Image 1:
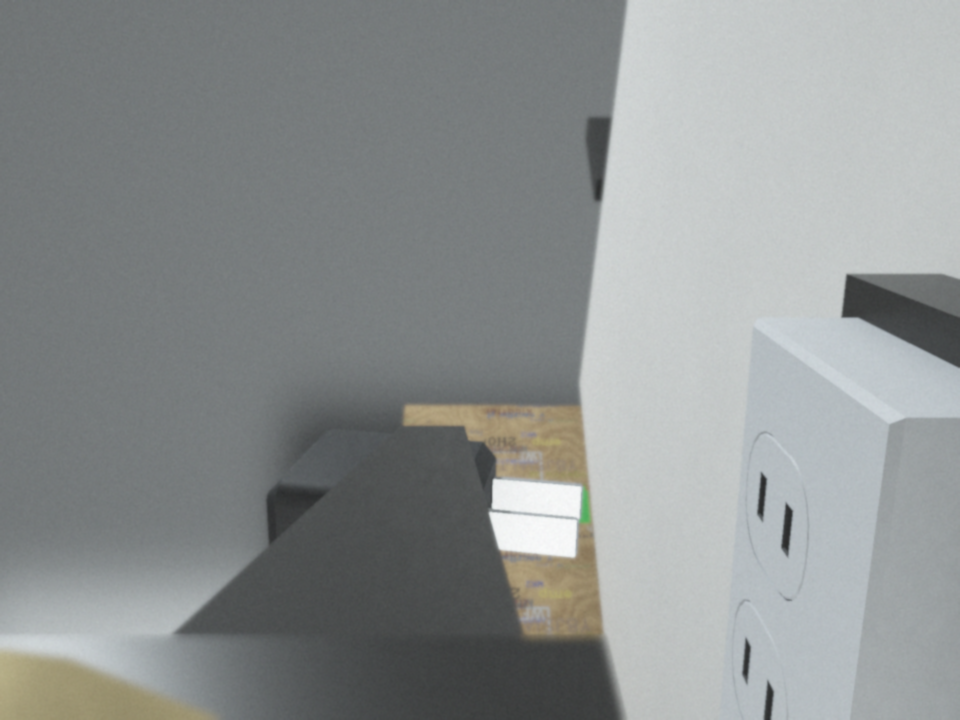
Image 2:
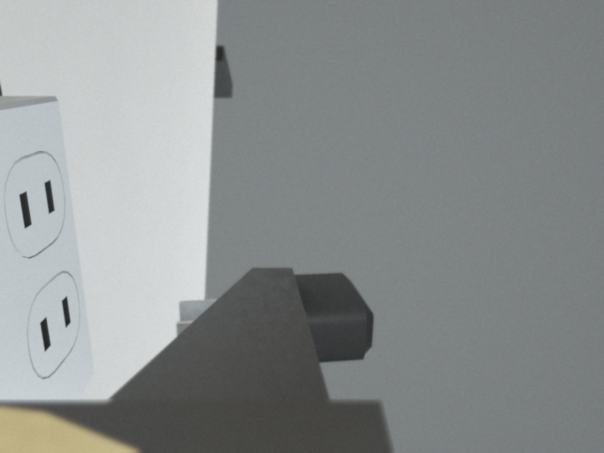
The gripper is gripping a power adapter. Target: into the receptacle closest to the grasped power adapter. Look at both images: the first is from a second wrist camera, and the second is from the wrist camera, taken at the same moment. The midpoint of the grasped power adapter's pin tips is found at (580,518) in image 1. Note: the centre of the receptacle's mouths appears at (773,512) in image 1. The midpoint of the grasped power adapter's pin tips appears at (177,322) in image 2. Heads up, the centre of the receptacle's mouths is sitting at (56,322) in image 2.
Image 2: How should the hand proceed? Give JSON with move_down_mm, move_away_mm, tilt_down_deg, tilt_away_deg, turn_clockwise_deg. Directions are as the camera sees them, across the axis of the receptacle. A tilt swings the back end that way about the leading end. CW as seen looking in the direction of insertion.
{"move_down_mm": -0.2, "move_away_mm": 1.5, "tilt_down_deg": 3, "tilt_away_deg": -9, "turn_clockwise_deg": -1}
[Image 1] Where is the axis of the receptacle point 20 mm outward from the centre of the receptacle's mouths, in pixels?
(654,512)
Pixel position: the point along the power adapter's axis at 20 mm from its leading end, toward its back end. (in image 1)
(461,507)
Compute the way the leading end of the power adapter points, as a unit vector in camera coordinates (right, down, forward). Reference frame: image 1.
[0.99, 0.07, -0.15]
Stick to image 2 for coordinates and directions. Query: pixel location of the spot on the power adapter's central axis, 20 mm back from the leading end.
(253,318)
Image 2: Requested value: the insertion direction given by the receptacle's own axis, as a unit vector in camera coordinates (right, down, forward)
[-1.00, 0.00, -0.01]
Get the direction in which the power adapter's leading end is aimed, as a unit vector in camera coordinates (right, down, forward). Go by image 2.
[-0.99, 0.03, -0.17]
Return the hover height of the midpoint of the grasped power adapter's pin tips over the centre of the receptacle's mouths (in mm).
32.6 mm
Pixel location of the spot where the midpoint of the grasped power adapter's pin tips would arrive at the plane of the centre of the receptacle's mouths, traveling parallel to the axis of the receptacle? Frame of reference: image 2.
(53,323)
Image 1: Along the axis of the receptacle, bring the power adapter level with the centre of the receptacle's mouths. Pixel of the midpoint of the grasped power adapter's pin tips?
(776,519)
